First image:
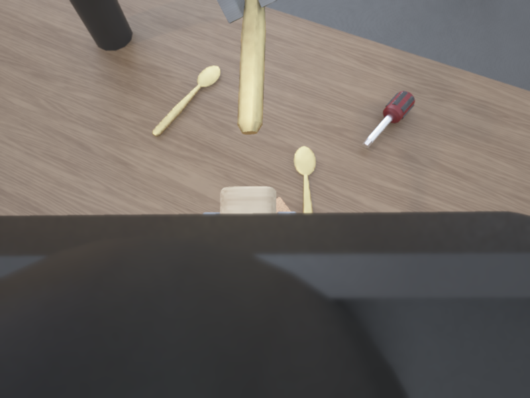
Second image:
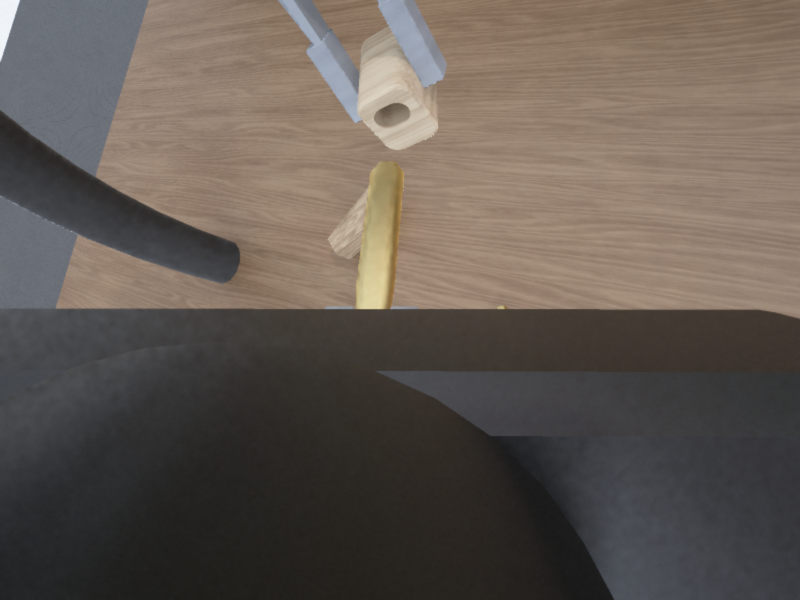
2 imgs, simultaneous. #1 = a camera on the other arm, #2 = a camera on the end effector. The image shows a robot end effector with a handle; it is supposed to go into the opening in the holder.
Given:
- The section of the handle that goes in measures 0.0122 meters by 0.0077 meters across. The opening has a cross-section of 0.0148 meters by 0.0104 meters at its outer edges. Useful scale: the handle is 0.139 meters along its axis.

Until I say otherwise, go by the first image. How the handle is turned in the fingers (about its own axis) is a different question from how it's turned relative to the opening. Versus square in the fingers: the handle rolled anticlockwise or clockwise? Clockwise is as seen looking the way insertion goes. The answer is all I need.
Anticlockwise

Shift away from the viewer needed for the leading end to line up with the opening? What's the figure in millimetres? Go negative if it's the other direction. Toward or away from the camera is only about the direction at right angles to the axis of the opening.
2

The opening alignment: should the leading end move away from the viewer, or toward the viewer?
Away

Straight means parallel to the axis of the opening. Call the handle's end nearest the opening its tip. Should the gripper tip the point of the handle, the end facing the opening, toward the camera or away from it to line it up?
Toward the camera

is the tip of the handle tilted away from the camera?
yes

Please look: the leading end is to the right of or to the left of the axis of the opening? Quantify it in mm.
0 mm

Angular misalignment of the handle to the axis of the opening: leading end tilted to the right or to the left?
Left

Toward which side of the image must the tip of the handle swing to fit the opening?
Right

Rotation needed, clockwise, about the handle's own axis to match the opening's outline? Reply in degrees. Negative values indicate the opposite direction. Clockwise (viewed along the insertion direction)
-24
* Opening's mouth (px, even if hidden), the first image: x=250, y=190
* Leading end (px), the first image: x=249, y=132
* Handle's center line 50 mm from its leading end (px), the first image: x=253, y=30
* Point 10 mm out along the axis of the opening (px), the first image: x=250, y=169
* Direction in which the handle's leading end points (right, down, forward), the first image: [-0.03, 0.99, -0.12]
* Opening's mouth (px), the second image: x=392, y=116
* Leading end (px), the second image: x=388, y=165
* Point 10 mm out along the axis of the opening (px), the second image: x=391, y=135
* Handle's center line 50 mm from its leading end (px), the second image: x=375, y=287
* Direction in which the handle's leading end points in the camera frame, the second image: [0.07, -0.88, 0.47]
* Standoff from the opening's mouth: 26 mm
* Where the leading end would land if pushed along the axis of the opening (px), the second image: x=389, y=112
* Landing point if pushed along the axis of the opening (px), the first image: x=249, y=189
